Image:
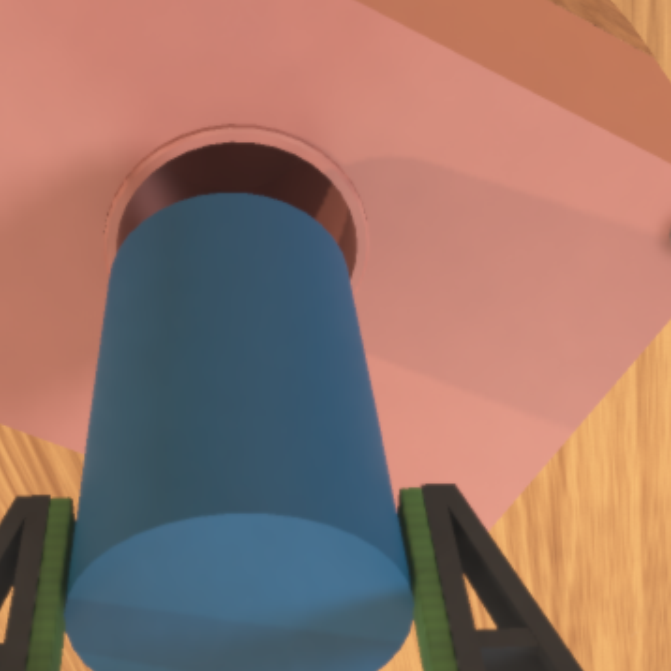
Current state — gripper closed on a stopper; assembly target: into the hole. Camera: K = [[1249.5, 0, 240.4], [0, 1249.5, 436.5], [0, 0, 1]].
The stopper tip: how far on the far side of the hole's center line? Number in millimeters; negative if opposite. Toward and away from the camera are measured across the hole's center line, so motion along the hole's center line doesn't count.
-3.8
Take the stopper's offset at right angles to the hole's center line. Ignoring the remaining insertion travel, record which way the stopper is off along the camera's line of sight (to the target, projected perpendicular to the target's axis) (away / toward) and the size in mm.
Toward, 3.8 mm
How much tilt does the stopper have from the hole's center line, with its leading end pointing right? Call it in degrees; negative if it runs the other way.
0
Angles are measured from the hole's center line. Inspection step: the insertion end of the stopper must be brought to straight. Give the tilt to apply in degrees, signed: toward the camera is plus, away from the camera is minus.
-8°
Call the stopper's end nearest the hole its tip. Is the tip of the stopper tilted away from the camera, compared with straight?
No
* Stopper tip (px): (229, 291)
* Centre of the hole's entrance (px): (236, 253)
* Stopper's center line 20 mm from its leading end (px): (233, 423)
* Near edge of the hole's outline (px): (233, 142)
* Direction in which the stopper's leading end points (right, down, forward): [-0.03, -0.74, 0.68]
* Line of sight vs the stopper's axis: 41 degrees
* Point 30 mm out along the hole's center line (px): (242, 404)
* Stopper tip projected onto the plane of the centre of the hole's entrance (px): (227, 225)
